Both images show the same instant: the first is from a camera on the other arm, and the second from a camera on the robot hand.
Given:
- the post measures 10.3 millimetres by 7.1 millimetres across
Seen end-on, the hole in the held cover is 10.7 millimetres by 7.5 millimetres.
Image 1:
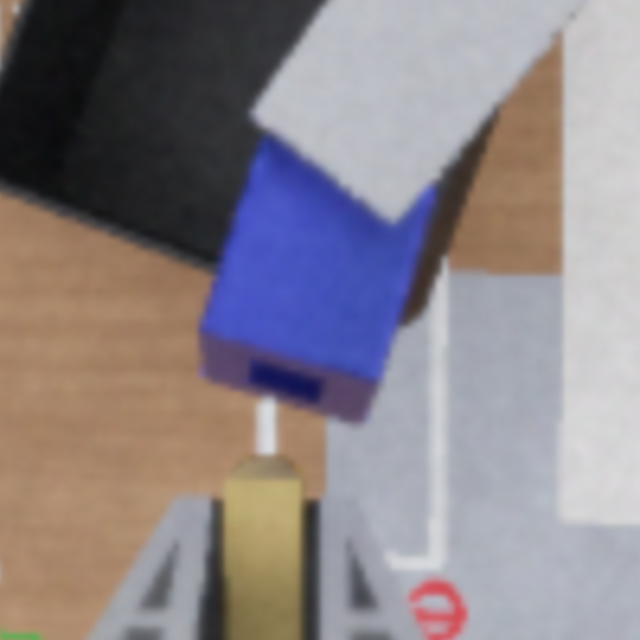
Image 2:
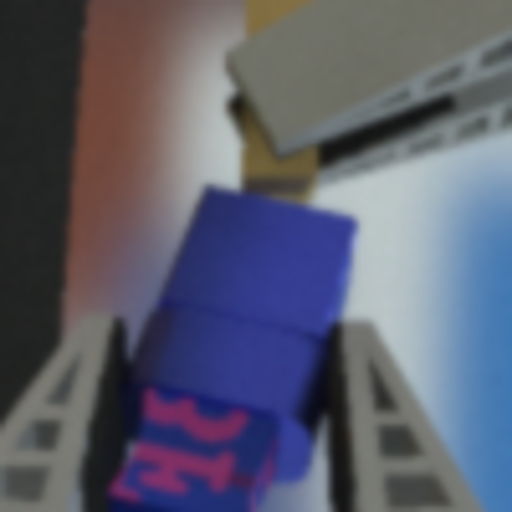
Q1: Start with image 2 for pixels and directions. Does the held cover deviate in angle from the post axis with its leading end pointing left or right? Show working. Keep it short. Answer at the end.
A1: Leading end at (277, 242)
30 mm back along its center line: (215, 428)
If it were straight, that would be at (276, 463)
The difference has a component of 59.1 px left
At about 8.31 px/mm, that's 59.1 / 8.31 = 7.1 mm
Its back end leans asin(7.1 / 30) = 14° that way, so its leading end points right
So: right
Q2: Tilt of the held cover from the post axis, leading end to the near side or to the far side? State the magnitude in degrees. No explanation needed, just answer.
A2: 17° to the far side
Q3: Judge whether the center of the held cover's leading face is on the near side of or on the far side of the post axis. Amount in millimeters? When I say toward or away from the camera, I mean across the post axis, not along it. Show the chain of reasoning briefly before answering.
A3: Image 2: leading end at (277, 242), post at (278, 199)
Image 1: leading end at (285, 382), post at (265, 457)
Let g be the gap along the axis, d the offset away from image 2's camera, and s the offset to the right in image 2
s ≈ -0.1 mm
In image 2 it looks 5.7 mm out along the axis: 0.9 g + 0.43 d = 5.7
In image 1 it looks 1.9 mm across the axis (right is positive): -1.0 d - 0.01 s = 1.9
Solving: g = 7.2 mm, d = -1.9 mm
So: 1.9 mm to the near side
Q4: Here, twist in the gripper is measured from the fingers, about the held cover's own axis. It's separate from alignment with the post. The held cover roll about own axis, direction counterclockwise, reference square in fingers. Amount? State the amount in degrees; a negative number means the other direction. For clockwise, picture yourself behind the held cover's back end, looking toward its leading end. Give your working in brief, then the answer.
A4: Across its leading end, its midline runs from (203, 225) to (353, 259)
Square in the fingers, that would run from (203, 227) to (353, 257)
So it's rolled about 2° clockwise
So: -2
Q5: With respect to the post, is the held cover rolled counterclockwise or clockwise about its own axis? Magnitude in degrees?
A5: 1° counterclockwise
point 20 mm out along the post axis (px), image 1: (265, 249)
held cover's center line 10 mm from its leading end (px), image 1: (314, 286)
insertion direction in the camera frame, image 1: [0.00, 1.00, -0.07]
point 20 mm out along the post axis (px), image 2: (277, 337)
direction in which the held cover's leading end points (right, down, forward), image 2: [0.23, -0.65, 0.72]
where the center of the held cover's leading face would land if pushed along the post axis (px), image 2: (278, 193)
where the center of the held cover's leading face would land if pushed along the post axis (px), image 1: (285, 457)
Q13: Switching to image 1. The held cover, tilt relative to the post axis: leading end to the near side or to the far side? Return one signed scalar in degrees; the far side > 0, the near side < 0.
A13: -14
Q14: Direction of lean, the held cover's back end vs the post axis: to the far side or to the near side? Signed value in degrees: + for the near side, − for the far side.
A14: -14
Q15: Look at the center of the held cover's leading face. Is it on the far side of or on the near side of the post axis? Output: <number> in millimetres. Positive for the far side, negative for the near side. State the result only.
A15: 0.1
